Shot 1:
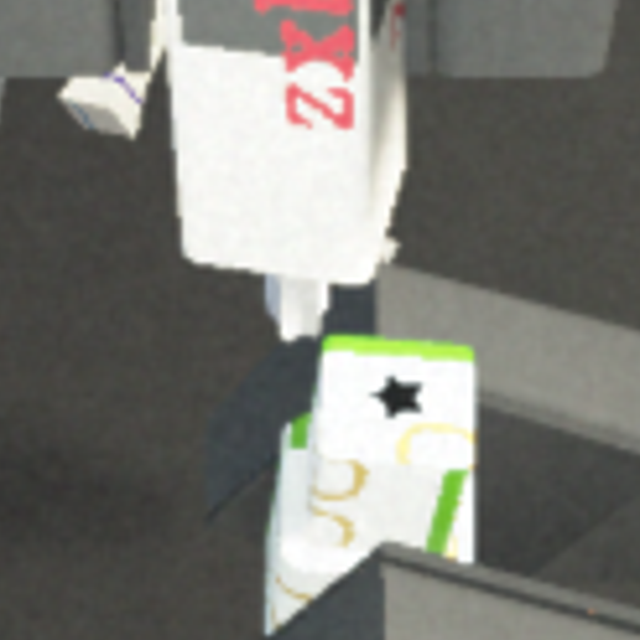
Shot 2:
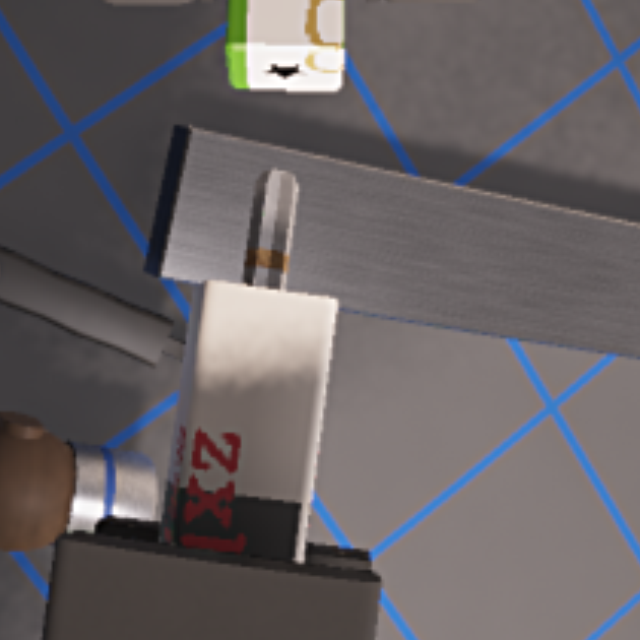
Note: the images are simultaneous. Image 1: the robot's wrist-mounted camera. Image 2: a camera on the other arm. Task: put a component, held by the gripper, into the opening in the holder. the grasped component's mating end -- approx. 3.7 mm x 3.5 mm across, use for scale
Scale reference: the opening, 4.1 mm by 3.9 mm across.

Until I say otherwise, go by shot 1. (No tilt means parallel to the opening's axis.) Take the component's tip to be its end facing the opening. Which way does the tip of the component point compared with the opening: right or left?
Right

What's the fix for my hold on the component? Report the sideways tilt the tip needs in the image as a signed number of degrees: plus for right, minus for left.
-8°

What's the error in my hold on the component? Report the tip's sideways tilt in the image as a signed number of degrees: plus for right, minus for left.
8°

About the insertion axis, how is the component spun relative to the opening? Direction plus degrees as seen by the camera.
CW 11°

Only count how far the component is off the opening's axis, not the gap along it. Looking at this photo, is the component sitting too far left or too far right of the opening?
It's sitting too far left.

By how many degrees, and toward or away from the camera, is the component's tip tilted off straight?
5 degrees, toward the camera.
